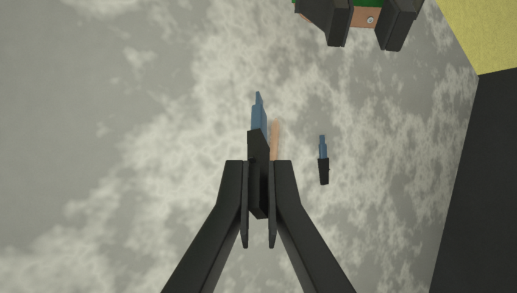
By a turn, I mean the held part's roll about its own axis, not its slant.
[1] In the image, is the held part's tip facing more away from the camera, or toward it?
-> away
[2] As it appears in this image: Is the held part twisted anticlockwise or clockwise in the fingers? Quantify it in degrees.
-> 18° anticlockwise
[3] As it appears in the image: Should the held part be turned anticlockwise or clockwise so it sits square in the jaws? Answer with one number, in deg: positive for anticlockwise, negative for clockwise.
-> -18
